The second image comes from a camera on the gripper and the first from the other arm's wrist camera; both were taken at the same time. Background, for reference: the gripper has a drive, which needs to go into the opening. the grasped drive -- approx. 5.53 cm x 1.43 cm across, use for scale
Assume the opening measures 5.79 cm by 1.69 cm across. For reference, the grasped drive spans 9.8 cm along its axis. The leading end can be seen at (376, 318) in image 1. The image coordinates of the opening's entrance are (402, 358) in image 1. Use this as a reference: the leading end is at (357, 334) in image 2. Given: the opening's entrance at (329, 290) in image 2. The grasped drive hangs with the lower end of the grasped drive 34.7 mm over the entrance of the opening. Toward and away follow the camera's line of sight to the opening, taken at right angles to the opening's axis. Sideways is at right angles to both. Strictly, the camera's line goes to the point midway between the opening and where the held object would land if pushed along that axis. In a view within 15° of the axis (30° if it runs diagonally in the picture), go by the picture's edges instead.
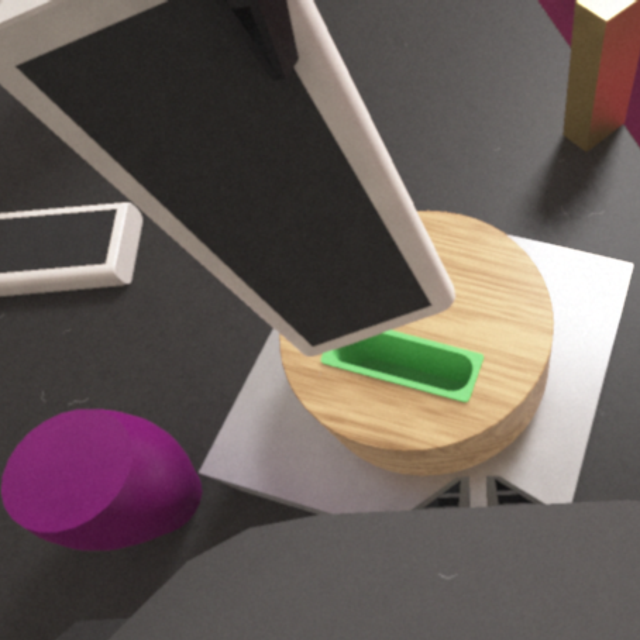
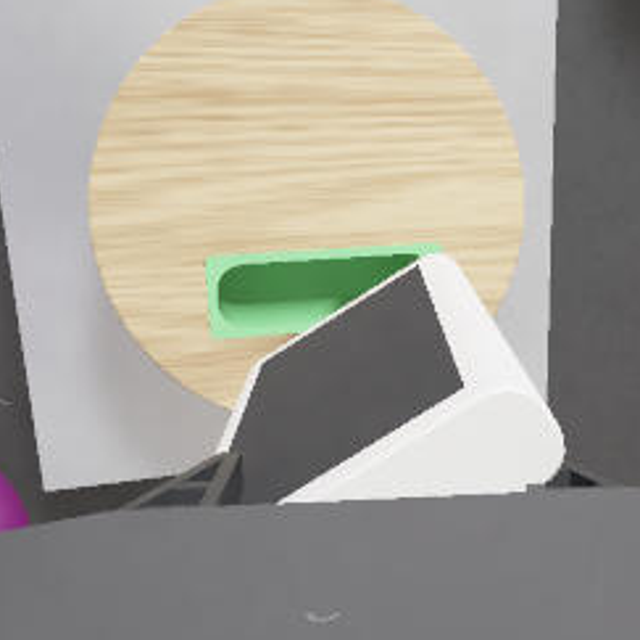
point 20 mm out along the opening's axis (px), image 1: (390, 332)
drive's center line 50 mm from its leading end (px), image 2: (356, 406)
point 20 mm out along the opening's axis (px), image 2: (344, 306)
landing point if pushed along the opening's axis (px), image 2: (330, 302)
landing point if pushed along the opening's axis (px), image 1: (399, 365)
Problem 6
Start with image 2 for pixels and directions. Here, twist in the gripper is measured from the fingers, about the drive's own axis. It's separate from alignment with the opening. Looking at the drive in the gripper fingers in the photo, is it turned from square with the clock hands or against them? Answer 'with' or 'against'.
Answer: against
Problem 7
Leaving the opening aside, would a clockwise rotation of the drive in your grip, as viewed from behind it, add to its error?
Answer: No
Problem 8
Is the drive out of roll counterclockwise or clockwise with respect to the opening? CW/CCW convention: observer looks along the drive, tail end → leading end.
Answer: counterclockwise
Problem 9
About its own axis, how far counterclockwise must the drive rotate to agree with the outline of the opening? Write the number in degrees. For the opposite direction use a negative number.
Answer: -31
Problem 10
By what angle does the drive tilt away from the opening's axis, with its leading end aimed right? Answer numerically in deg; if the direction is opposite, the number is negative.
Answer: 12
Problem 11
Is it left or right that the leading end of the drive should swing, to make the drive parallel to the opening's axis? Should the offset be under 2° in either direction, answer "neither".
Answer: left
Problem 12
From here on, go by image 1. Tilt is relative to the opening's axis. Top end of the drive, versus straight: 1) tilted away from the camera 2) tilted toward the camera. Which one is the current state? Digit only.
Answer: 1
